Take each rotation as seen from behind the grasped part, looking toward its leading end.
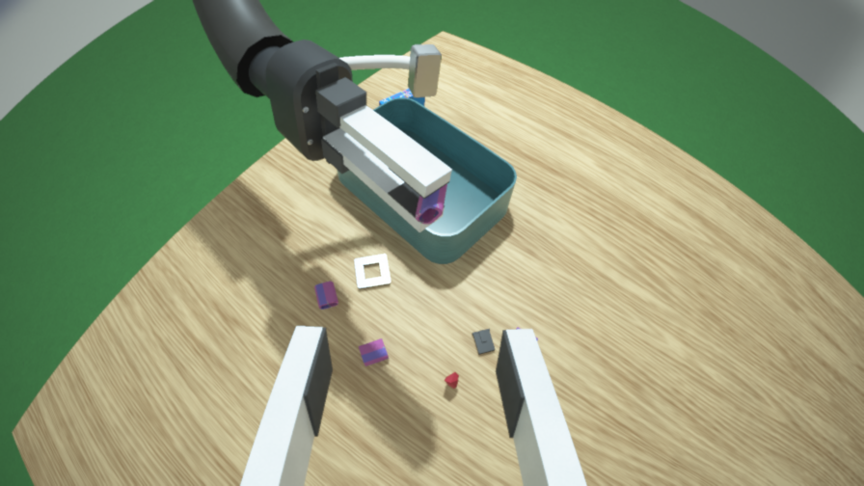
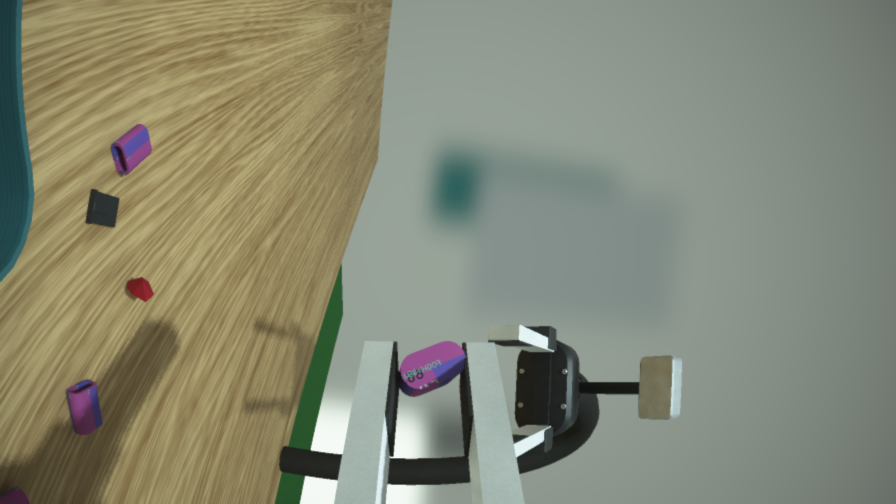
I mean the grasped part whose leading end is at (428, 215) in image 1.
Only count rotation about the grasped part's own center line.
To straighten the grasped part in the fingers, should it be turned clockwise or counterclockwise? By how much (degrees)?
Clockwise, 24°
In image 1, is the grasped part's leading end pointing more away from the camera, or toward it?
Toward
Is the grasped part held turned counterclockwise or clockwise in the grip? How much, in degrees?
Counterclockwise, 24°
